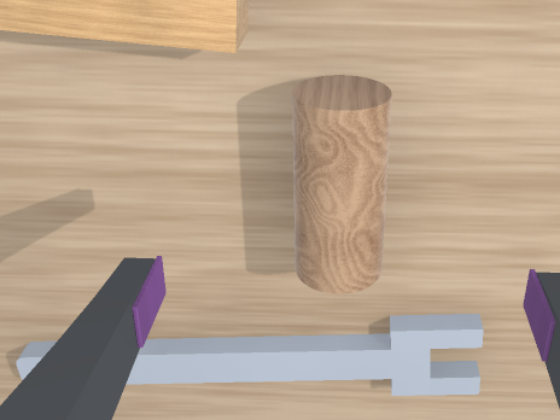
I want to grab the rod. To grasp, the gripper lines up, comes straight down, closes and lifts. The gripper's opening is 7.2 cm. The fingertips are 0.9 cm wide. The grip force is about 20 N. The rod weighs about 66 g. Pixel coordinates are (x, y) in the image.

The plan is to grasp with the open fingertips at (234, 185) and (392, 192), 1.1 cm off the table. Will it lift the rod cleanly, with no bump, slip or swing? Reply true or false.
true
